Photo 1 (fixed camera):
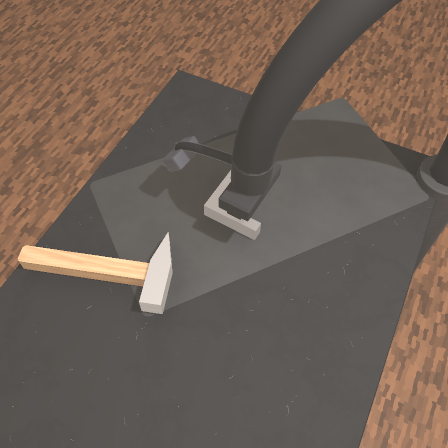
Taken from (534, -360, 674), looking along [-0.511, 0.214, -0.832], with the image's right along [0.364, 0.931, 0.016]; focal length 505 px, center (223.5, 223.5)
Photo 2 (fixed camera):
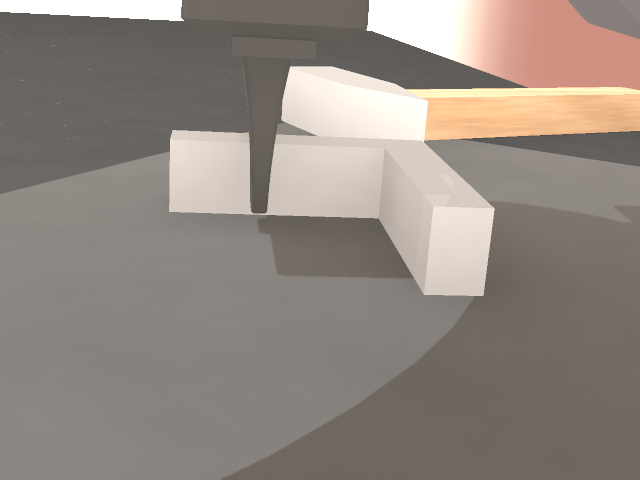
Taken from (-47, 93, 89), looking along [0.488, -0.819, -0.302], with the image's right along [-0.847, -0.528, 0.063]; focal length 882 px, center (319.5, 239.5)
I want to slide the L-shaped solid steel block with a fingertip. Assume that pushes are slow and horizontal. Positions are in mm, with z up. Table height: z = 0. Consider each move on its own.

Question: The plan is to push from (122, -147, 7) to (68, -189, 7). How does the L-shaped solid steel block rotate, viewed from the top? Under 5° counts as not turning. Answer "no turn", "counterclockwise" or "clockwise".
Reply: no turn

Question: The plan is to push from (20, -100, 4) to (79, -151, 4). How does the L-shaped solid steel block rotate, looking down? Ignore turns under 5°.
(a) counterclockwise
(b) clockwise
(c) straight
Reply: c
